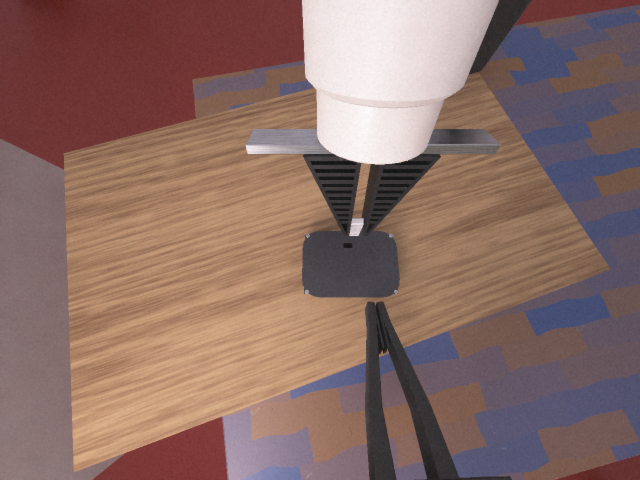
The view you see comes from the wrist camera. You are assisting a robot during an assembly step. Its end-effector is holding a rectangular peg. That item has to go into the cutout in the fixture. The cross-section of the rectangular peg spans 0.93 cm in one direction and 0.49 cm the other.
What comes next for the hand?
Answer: Tilt the rectangular peg's back end 4 degrees to the right and 3 degrees toward the top of the picture, pivoting on its tip. Move the rectangular peg 1.3 mm toward the bottom of the picture. Then slide it straight in.
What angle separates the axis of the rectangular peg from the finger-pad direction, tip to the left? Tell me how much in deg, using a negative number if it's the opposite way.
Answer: -4
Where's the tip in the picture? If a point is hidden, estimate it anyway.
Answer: [353, 233]
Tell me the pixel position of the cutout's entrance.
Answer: [347, 245]
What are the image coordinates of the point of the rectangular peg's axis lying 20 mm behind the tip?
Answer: [354, 228]
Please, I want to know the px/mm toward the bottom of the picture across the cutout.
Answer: 0.9
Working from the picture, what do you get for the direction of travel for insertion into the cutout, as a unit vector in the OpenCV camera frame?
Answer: [0.00, 0.27, 0.96]
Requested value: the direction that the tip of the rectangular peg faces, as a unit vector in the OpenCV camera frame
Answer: [0.07, 0.21, 0.97]
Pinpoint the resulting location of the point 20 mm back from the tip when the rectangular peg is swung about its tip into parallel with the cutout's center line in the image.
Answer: [356, 227]
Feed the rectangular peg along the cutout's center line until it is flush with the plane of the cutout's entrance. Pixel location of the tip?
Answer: [347, 244]
